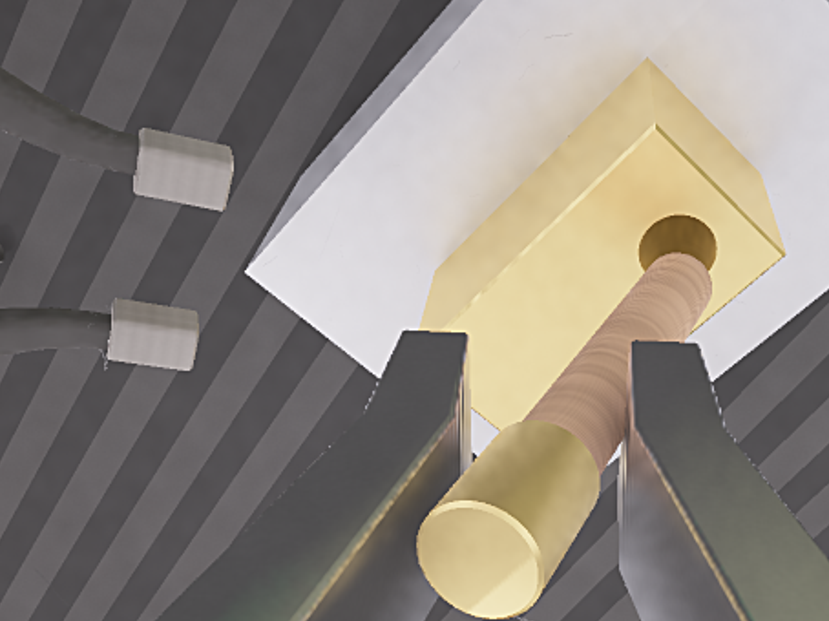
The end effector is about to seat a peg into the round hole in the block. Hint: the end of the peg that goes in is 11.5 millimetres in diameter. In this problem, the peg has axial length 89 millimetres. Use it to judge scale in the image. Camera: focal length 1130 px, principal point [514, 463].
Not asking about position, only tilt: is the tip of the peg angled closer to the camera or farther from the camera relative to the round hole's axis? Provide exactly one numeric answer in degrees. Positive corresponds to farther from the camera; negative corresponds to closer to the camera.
+10

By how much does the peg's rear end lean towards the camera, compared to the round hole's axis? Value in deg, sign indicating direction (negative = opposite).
+10
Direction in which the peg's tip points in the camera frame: [0.35, -0.45, 0.82]
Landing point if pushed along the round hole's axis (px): [675, 251]

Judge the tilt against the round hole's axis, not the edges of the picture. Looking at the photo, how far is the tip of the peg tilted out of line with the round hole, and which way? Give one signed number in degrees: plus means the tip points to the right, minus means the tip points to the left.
15°

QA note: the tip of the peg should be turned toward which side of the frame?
Left
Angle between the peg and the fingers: 20 degrees
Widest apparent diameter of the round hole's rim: 79 px
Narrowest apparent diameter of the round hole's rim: 71 px
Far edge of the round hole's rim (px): [682, 286]
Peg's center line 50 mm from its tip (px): [591, 406]
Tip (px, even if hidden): [679, 284]
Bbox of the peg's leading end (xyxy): [654, 258, 706, 309]

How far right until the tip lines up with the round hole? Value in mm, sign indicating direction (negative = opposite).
+0.3
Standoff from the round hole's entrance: 12.8 mm
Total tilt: 18 degrees
